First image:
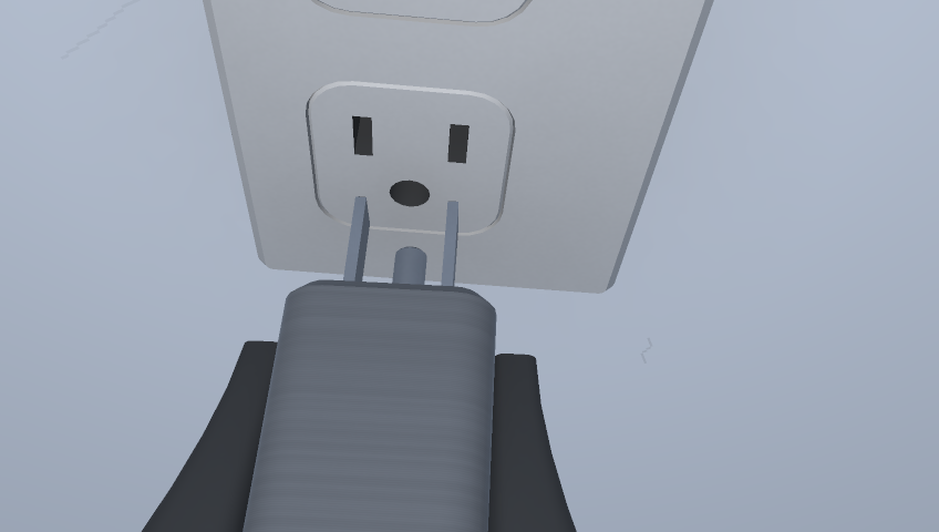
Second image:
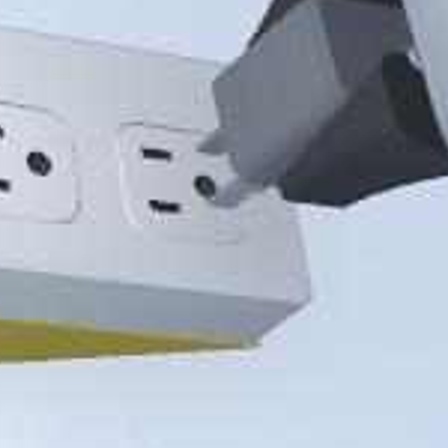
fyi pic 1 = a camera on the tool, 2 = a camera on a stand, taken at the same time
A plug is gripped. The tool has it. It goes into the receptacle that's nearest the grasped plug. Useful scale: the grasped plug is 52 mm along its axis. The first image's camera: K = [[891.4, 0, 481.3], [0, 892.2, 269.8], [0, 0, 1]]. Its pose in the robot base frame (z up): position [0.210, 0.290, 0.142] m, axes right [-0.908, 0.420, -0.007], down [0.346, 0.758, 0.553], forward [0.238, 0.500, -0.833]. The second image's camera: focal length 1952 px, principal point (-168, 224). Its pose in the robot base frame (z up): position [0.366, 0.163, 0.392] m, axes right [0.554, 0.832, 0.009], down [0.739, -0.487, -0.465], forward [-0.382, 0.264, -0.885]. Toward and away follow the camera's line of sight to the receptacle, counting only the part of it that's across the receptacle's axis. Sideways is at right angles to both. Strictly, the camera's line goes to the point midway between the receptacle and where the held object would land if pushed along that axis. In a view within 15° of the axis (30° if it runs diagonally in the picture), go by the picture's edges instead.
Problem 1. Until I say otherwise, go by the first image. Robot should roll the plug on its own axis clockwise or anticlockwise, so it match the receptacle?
clockwise
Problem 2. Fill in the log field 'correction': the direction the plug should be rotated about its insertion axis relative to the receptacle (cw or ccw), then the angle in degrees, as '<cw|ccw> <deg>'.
cw 3
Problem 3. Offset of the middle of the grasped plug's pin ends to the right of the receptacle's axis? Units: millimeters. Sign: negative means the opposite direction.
0.9
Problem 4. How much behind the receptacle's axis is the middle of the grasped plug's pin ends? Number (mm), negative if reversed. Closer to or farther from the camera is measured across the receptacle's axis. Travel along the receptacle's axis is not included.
10.6
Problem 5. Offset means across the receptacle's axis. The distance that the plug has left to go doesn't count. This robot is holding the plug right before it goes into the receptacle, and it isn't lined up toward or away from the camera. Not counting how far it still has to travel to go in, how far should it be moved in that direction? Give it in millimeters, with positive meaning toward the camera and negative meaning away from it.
+10.6 mm
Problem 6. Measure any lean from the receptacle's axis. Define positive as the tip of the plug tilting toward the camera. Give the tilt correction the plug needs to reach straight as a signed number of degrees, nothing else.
-3
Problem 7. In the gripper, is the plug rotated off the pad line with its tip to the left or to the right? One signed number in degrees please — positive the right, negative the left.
0
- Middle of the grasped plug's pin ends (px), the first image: (409, 231)
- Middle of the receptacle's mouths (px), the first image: (410, 166)
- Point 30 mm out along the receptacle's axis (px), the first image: (388, 355)
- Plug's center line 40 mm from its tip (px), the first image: (381, 502)
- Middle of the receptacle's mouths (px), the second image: (181, 183)
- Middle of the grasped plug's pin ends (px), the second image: (232, 181)
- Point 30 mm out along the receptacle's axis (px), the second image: (259, 112)
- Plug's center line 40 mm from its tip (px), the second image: (351, 86)
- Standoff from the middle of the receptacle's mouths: 3.1 mm
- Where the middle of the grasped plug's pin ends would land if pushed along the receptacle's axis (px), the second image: (224, 188)
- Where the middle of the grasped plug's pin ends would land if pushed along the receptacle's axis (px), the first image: (411, 214)
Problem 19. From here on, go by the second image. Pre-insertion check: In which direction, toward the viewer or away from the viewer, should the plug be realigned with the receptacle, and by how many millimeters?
Toward the viewer, 8.2 mm
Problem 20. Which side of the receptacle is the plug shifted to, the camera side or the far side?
The far side, 8.2 mm.
